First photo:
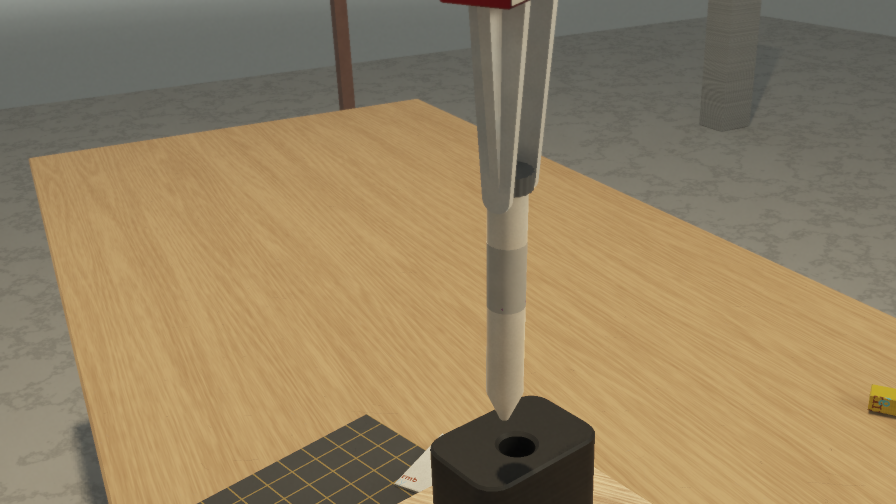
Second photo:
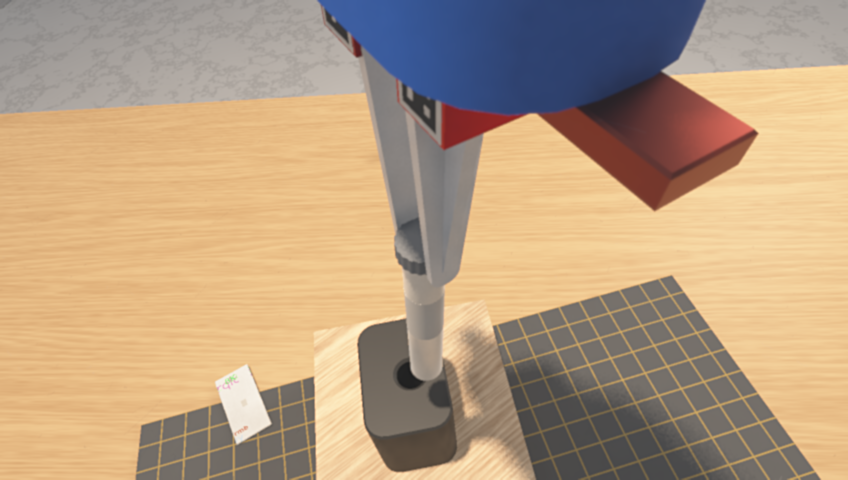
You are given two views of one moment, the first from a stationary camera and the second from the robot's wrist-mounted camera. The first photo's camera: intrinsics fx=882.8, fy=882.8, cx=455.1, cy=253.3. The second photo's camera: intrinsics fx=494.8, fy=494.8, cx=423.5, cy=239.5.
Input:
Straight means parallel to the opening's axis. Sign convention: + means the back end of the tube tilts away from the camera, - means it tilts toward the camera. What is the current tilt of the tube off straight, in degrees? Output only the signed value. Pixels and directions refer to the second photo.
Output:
-1.8

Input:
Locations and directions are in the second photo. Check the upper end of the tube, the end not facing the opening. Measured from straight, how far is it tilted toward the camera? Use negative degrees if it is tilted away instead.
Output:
1.8°

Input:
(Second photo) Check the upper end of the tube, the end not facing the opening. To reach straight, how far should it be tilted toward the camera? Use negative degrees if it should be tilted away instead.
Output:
-1.8°

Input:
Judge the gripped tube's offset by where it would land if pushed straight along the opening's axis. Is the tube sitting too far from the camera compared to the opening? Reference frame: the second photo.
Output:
No

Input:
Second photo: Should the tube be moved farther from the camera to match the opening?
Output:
Yes

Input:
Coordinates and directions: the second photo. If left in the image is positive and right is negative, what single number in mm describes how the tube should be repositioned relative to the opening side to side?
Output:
+7.6 mm

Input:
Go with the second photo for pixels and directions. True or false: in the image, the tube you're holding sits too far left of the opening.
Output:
False

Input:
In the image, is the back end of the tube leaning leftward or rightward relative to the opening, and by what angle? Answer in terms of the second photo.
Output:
Rightward, 4.0°

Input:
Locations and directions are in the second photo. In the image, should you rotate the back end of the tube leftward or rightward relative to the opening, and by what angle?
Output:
Leftward, 4.0°
